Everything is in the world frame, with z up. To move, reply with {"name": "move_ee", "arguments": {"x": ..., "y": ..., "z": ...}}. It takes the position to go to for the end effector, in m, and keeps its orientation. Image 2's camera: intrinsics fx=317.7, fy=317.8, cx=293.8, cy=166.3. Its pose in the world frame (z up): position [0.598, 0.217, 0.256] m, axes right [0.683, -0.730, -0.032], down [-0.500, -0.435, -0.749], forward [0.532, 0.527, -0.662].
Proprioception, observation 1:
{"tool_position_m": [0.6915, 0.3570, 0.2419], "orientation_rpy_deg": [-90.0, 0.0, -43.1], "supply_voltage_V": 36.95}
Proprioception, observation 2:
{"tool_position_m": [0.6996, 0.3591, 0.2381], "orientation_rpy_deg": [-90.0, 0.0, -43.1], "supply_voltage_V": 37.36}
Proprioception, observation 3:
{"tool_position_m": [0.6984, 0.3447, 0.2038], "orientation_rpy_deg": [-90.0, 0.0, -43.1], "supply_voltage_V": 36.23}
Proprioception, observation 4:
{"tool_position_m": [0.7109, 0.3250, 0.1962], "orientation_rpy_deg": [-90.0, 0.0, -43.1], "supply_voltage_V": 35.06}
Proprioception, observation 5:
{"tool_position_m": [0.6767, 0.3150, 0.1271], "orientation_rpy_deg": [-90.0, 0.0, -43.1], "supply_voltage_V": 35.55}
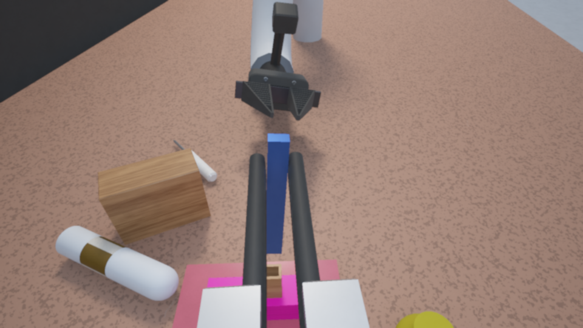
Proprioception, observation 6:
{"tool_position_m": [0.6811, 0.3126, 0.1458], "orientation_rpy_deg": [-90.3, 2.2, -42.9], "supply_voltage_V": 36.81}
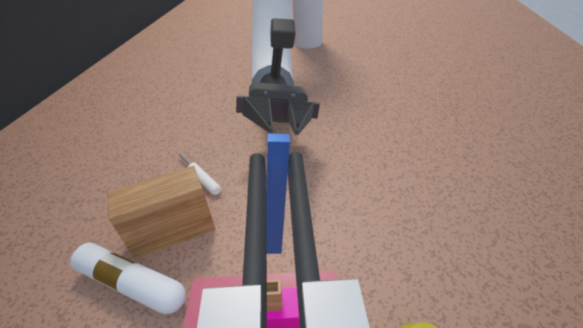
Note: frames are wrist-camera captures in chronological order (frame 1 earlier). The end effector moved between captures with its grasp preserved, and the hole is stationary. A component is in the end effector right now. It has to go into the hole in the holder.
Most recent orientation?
[-90.3, 2.2, -42.9]
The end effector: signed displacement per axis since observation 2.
[-0.0185, -0.0465, -0.0923]
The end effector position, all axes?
[0.6811, 0.3126, 0.1458]
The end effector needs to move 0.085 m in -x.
{"name": "move_ee", "arguments": {"x": 0.5961, "y": 0.3126, "z": 0.1458}}
